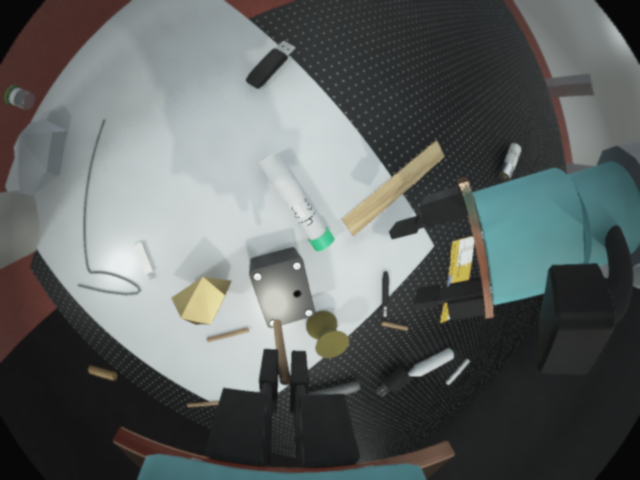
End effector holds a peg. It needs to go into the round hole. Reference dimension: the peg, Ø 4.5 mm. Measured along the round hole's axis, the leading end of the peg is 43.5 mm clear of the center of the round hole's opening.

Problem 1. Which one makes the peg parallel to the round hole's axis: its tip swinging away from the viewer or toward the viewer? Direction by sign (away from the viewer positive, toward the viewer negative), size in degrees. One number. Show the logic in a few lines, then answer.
If it were straight, the peg would be seen about 35° from end-on
It's seen about 36° from end-on
Its back end leans 36 - 35 = 1° away from the viewer, so its tip points toward the viewer
=> 1

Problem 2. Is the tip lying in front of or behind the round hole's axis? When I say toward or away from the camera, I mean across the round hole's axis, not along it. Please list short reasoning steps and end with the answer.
Tip at [277, 322], round hole at [297, 293]
Gap along the axis ≈ 43.5 mm
Pushed straight in, it lands at [270, 287]
Its miss has a component of 13.6 px toward the viewer
Scale that way ≈ 1.23 px/mm
Offset = 13.6 / 1.23 = 11.1 mm
=> In front

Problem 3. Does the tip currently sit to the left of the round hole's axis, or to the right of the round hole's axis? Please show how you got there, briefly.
Tip at [277, 322], round hole at [297, 293]
Gap along the axis ≈ 43.5 mm
Pushed straight in, it lands at [270, 287]
Its miss has a component of 24.0 px to the left
Scale that way ≈ 1.38 px/mm
Offset = 24.0 / 1.38 = 17.4 mm
=> Left

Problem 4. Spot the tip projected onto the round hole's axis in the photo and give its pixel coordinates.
[312, 328]
